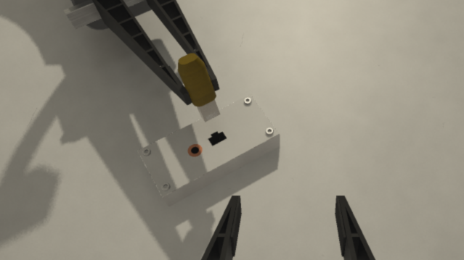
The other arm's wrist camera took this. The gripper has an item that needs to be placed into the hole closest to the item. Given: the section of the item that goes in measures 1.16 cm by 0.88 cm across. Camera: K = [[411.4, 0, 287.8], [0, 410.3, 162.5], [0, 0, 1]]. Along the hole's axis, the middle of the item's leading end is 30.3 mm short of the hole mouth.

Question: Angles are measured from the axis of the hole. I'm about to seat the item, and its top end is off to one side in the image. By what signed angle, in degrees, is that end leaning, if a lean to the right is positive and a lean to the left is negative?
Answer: -5°
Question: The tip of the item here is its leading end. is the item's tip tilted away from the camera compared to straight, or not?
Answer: no
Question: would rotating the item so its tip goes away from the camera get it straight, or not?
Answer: yes
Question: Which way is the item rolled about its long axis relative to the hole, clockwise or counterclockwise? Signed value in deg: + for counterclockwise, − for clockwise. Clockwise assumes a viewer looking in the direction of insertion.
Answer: 1
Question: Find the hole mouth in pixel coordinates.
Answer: (217, 138)
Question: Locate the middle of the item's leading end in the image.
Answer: (210, 116)
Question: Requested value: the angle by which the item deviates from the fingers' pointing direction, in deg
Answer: 78 deg
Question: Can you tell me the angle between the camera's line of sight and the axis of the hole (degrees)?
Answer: 31 deg
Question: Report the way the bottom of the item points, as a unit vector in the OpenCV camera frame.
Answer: [0.16, 0.65, 0.74]
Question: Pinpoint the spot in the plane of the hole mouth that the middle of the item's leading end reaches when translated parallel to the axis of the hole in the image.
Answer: (217, 138)
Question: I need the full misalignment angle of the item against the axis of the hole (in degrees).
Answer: 18 deg
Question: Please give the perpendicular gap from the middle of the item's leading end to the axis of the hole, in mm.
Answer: 0 mm
